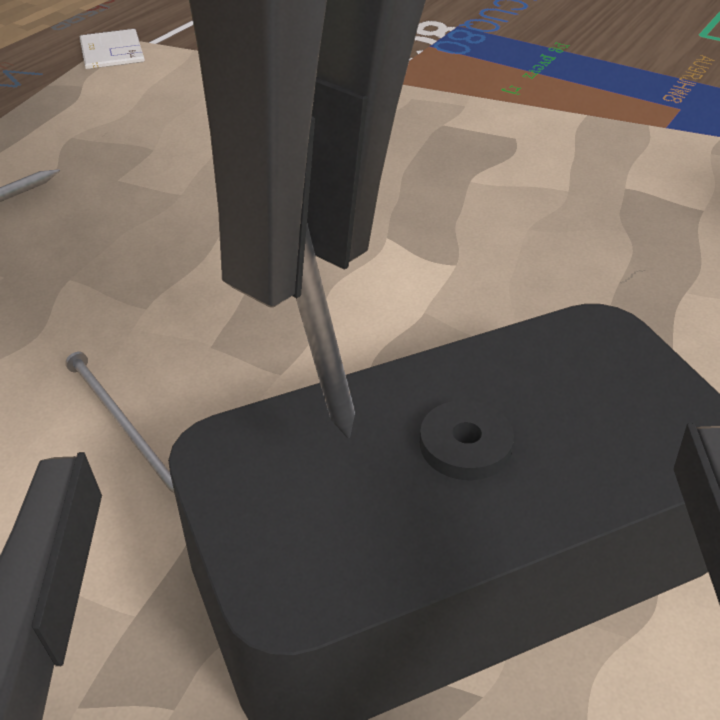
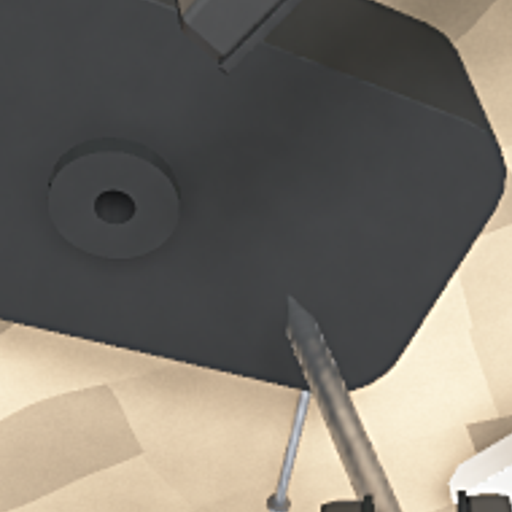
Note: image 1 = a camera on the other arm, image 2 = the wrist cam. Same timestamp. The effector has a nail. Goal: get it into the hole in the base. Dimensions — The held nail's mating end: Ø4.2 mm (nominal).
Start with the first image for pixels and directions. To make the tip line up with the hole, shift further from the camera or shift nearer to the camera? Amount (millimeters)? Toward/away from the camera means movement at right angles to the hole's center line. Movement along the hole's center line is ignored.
11.8 mm further
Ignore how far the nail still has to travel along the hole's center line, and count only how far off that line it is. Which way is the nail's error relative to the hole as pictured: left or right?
Left
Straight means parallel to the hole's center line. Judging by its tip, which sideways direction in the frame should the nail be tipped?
Left
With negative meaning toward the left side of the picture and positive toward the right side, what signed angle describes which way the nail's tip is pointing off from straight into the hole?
+8°
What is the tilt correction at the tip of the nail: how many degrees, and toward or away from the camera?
8° toward the camera
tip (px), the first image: (348, 436)
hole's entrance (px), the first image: (467, 432)
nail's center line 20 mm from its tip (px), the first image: (327, 360)
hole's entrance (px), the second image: (114, 207)
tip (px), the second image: (288, 296)
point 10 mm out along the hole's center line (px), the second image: (113, 252)
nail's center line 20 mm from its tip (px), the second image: (332, 397)
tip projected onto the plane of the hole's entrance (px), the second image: (281, 252)
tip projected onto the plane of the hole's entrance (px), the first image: (349, 475)
